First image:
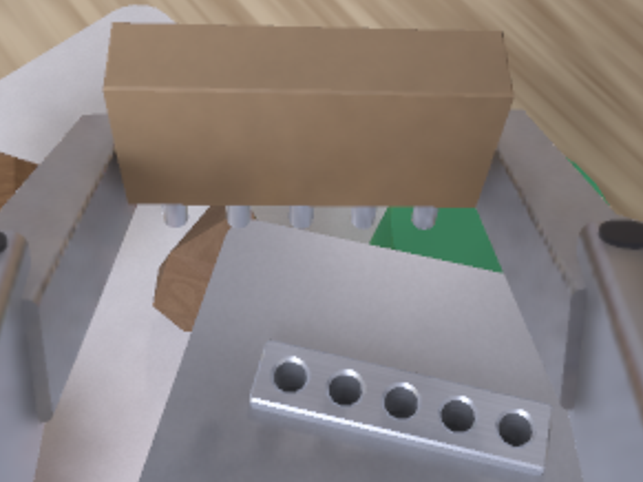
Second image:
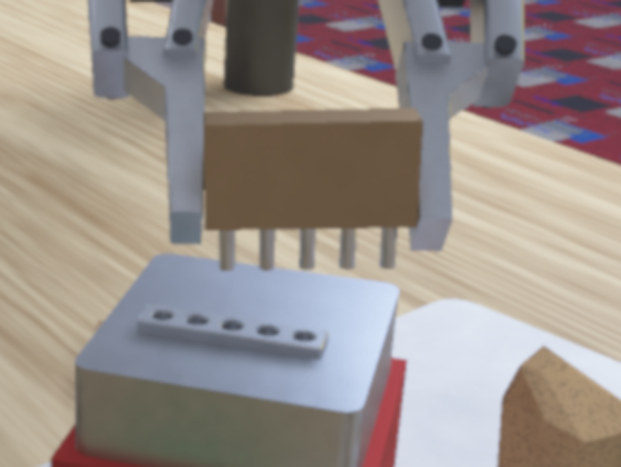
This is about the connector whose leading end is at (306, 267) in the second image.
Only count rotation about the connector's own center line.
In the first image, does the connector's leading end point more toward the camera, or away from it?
away
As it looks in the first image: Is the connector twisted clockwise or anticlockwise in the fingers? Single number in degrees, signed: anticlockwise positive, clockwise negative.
0
